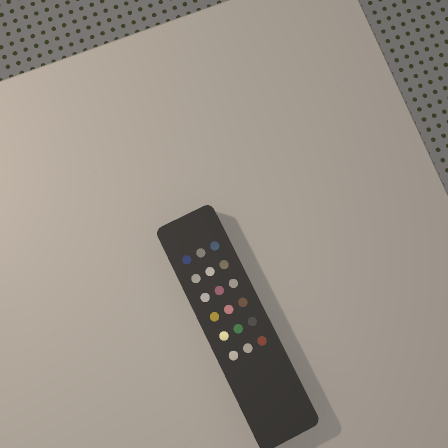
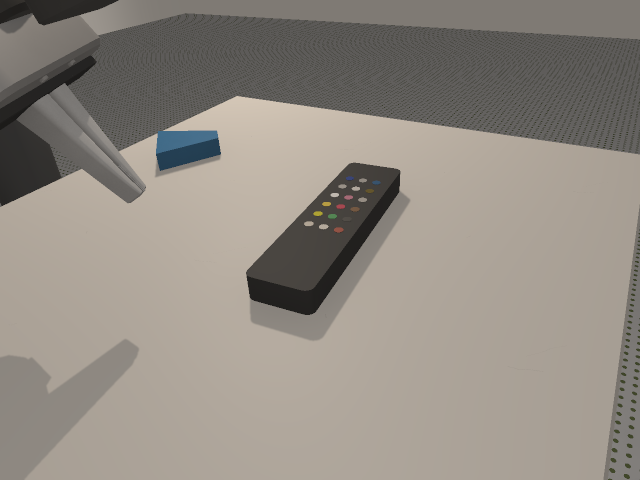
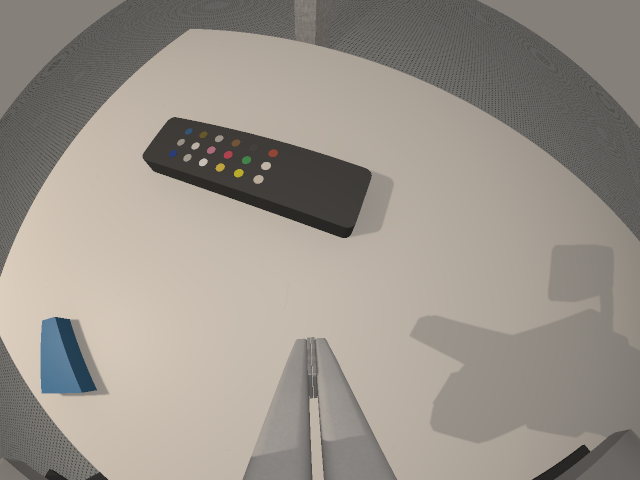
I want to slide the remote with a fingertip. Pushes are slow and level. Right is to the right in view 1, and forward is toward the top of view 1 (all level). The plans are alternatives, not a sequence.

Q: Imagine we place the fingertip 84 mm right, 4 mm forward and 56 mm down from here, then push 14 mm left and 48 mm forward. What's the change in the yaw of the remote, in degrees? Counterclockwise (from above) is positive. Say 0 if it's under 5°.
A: 0

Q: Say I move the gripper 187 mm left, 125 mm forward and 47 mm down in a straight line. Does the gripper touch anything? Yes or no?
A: Yes

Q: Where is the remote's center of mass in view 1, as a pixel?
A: (235, 323)

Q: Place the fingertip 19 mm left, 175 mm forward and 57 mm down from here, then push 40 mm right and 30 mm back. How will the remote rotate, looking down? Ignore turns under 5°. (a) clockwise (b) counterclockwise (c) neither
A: a

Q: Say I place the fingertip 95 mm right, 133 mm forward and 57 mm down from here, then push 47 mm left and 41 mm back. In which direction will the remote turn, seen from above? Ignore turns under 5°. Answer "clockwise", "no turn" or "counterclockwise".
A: clockwise

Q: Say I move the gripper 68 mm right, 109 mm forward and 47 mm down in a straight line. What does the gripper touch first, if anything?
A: The remote

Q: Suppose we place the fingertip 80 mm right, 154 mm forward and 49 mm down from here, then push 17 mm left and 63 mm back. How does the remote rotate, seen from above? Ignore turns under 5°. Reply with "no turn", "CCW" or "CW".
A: CW

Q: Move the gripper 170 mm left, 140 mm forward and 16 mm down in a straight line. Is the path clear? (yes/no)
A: yes

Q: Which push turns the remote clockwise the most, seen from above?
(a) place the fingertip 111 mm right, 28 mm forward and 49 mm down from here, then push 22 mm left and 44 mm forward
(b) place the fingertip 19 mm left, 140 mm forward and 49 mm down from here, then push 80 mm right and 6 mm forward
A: (b)

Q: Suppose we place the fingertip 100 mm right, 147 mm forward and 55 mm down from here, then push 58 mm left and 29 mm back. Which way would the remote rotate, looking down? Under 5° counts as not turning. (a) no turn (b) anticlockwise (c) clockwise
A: c
